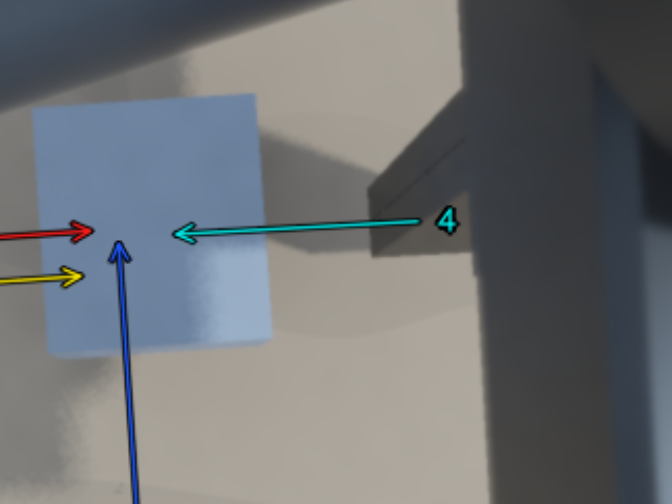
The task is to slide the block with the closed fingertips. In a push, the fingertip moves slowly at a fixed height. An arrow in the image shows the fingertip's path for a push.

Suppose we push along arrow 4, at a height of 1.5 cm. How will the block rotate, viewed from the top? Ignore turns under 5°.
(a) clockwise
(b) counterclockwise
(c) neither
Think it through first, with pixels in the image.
The push goes from (418, 221) to (176, 234).
In the image, it goes mostly left.
The center of mass is at (153, 234).
The push's line passes through the center of mass.
Pushing left, through the center of mass, slides it with almost no turn.
Answer: c
